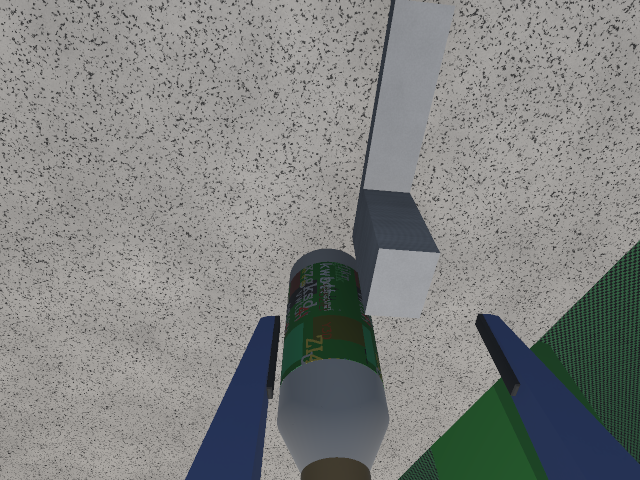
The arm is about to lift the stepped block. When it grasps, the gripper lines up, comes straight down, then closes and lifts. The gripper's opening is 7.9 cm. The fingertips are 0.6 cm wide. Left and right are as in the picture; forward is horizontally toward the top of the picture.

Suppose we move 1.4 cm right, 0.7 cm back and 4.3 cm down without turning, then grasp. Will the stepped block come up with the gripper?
Yes.
